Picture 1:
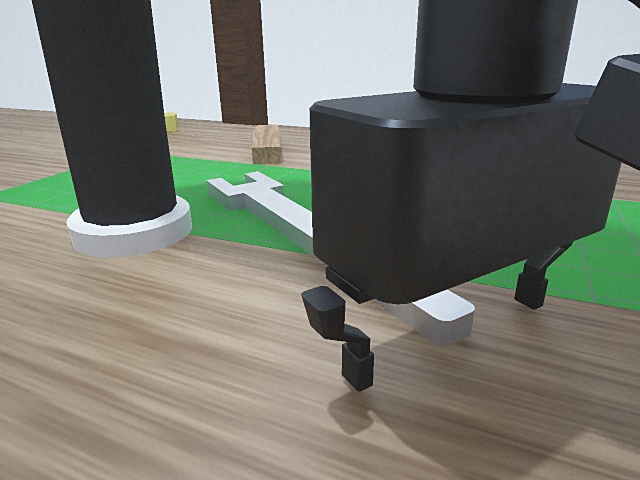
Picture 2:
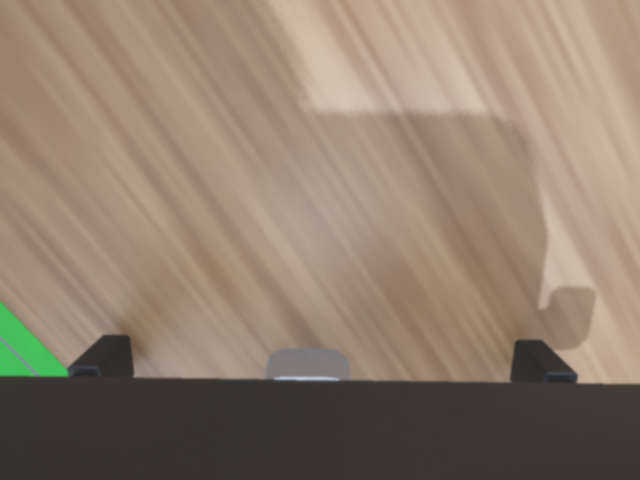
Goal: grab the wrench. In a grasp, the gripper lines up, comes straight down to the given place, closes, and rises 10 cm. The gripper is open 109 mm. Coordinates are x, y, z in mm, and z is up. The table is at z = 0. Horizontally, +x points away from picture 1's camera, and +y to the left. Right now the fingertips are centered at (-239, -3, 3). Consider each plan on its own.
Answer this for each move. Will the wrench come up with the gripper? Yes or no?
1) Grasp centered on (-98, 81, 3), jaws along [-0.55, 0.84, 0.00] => Yes
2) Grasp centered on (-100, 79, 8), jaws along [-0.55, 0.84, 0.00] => Yes
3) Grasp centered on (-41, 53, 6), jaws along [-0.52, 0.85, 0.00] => No
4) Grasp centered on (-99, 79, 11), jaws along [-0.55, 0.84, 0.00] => Yes
